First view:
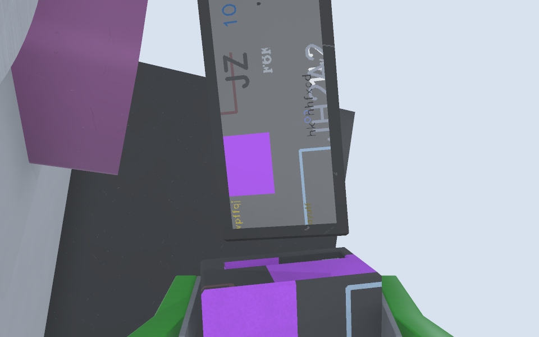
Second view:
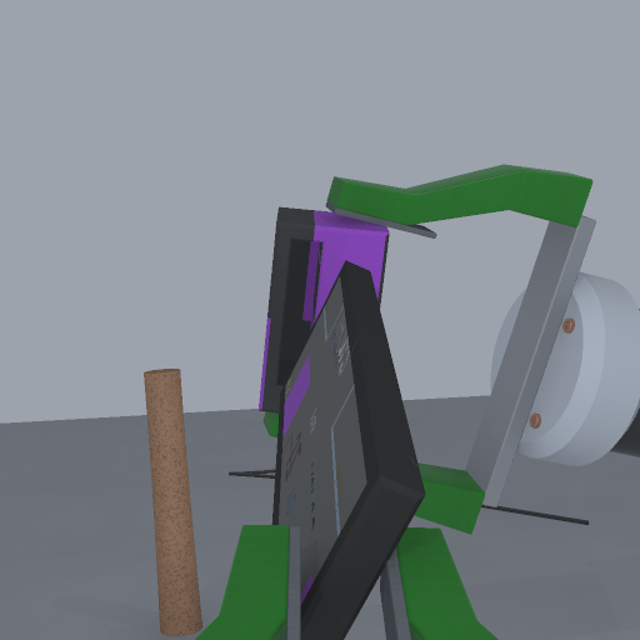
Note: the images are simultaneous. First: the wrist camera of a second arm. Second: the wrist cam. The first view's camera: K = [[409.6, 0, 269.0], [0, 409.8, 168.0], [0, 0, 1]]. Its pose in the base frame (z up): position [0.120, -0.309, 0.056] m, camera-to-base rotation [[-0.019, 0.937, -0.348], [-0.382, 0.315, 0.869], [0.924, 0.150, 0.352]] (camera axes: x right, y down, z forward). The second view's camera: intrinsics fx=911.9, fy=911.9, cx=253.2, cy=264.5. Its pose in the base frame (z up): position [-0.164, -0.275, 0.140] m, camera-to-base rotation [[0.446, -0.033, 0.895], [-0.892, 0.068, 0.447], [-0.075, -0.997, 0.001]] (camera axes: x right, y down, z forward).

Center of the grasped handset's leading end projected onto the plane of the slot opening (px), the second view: (323, 321)
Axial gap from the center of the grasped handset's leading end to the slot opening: 0.0111 m
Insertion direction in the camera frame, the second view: [0.05, -0.22, 0.97]
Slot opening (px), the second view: (299, 315)

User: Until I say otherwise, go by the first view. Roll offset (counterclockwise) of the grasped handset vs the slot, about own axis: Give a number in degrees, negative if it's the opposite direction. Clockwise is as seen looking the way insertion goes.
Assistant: -19
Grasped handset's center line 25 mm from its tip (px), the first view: (280, 170)
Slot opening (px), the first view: (285, 259)

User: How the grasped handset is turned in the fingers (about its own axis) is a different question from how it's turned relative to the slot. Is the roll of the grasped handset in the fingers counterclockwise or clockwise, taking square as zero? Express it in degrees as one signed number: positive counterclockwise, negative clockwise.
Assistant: -25

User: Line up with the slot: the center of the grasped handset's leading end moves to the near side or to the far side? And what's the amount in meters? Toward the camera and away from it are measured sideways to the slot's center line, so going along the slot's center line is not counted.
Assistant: Far side, 0.0076 m

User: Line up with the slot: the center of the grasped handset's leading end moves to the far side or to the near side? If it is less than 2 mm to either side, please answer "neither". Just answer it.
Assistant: Far side

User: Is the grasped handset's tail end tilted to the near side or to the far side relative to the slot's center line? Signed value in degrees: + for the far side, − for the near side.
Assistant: -1
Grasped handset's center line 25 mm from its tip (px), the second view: (326, 363)
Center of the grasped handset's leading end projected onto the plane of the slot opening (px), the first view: (287, 265)

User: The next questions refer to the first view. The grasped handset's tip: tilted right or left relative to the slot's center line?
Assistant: Right
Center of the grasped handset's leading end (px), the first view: (286, 236)
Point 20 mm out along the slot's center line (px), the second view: (299, 334)
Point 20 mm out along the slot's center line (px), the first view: (283, 209)
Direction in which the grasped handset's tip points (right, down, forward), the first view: [0.09, 0.99, 0.10]
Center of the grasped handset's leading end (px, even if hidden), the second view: (324, 331)
